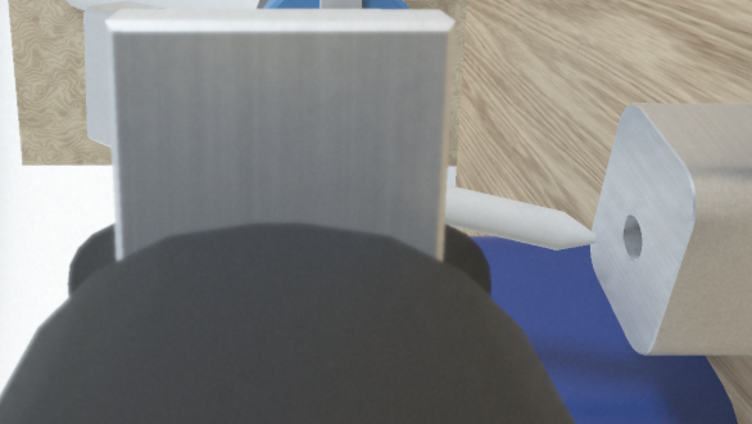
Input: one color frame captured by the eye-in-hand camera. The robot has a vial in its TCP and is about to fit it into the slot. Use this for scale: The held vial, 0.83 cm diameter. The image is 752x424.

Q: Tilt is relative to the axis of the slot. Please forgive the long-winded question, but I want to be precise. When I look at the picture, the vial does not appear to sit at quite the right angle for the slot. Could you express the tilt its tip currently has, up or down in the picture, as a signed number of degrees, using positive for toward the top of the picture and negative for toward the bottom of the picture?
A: -13°
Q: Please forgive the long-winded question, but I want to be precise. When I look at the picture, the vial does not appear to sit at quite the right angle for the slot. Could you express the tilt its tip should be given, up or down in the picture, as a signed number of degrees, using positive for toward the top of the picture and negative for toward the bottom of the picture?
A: +13°
